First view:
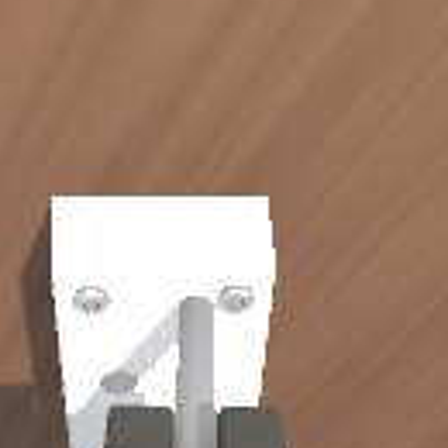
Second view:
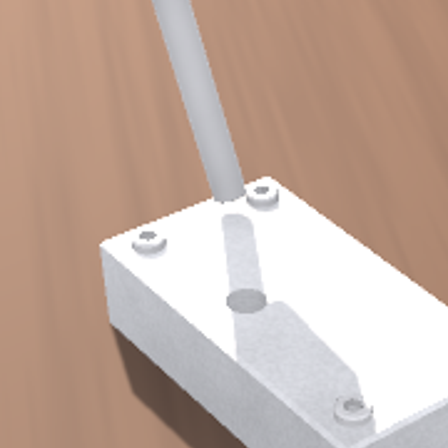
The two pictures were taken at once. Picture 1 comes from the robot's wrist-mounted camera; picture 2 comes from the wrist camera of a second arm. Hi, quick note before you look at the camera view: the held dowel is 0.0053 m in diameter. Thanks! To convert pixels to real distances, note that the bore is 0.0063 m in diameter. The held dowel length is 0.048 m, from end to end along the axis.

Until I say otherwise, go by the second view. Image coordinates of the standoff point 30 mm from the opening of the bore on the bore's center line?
(238, 116)

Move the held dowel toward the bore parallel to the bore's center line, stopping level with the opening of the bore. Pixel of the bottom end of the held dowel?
(231, 211)

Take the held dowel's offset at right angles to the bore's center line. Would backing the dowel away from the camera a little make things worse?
Yes

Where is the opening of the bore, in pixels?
(246, 301)

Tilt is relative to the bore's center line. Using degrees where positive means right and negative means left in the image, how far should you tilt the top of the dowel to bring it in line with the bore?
14°

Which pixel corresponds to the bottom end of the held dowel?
(231, 197)

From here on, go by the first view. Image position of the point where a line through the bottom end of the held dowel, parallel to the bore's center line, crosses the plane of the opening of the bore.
(196, 296)

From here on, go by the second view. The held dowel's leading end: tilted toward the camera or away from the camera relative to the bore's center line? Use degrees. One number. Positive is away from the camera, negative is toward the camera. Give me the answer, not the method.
-14

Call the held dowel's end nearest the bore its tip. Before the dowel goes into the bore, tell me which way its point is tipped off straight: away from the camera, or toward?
Toward

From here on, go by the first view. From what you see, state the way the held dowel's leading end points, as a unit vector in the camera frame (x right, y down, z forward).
[-0.02, -0.56, 0.82]

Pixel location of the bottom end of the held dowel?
(197, 309)

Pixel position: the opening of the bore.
(118, 382)

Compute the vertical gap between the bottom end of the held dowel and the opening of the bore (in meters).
0.003 m

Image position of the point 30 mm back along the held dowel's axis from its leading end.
(195, 425)

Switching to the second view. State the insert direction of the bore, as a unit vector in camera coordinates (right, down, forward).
[-0.03, 0.69, 0.72]

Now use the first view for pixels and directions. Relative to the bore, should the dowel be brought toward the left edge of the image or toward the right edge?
It should be brought toward the left edge.

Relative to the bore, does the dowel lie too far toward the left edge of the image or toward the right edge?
It lies too far toward the right edge.
